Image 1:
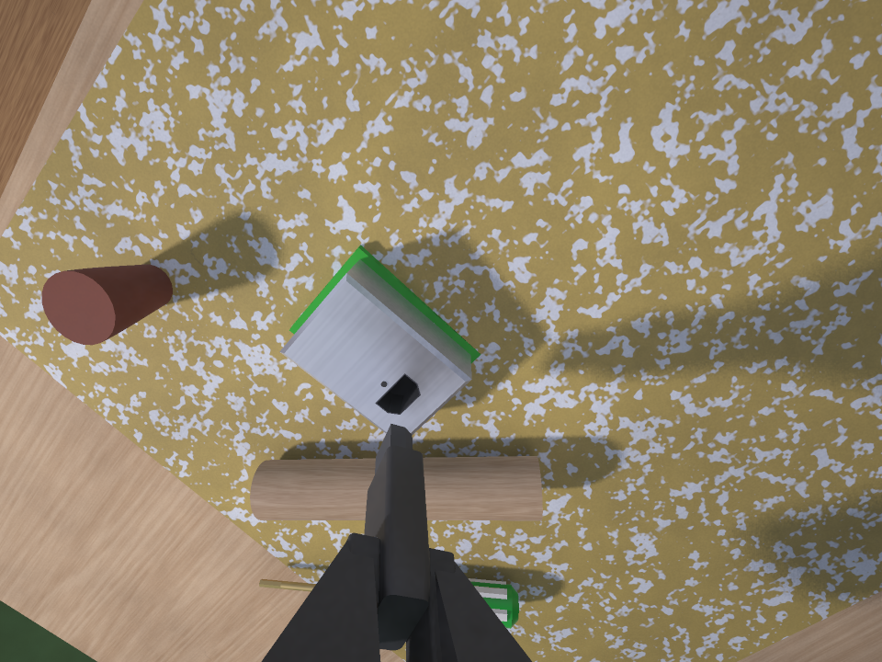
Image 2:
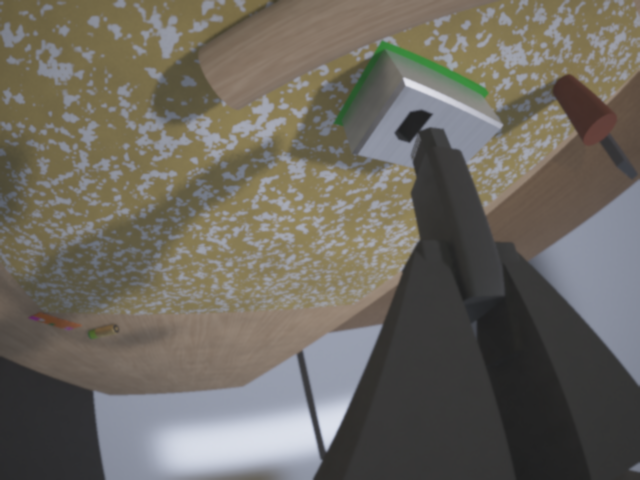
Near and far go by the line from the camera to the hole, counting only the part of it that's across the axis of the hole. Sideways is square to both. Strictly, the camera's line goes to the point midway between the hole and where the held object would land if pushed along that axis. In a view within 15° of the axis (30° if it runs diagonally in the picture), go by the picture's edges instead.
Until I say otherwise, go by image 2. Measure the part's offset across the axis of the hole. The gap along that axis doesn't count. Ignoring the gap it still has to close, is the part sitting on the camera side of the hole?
Yes
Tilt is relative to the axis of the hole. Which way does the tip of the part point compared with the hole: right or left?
Right
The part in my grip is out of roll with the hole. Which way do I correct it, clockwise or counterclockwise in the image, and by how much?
Clockwise, by 20°.
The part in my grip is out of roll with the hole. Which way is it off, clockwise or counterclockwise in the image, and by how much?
Counterclockwise, by 20°.
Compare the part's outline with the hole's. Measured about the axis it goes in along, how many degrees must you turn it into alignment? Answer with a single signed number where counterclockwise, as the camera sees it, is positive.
-20 degrees
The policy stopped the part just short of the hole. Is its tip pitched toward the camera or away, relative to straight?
Its tip is pitched away from the camera.
